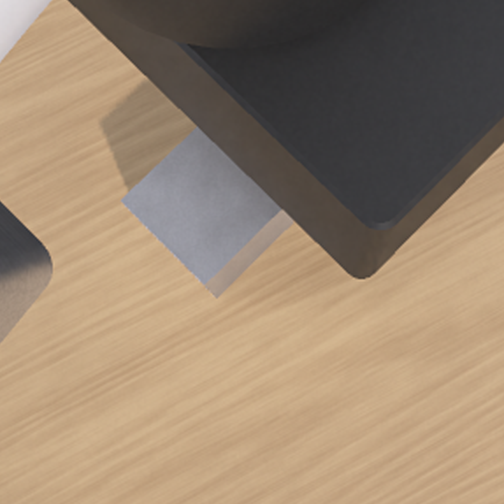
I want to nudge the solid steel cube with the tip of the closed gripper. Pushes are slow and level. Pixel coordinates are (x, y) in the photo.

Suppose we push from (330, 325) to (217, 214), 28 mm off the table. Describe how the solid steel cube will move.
It slides along with almost no turn.
